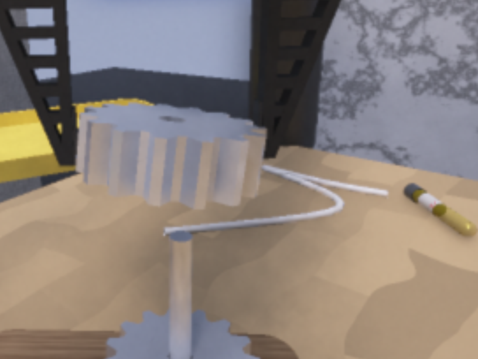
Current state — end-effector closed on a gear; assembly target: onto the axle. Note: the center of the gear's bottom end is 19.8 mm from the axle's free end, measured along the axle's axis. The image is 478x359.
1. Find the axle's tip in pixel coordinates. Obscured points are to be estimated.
(180, 236)

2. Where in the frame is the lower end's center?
(165, 174)

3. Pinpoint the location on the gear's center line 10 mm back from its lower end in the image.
(169, 138)

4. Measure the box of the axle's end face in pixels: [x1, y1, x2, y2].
[169, 230, 192, 241]

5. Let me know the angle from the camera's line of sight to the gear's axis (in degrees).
73°

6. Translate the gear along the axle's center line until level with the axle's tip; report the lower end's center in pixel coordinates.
(166, 241)

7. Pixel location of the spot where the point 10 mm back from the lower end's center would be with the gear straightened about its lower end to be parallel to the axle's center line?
(165, 138)

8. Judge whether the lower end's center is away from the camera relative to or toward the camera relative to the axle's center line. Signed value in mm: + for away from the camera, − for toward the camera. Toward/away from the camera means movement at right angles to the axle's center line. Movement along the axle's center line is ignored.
-3.2

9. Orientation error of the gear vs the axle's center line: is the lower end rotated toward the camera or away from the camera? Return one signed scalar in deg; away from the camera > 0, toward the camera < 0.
-4

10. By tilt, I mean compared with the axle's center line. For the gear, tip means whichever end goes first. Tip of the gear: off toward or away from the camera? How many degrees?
Toward, 4°

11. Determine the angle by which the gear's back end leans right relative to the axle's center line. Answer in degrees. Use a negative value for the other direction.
+6

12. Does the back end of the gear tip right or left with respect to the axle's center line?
right

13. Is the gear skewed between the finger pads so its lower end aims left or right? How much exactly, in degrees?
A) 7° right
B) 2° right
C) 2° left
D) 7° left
D
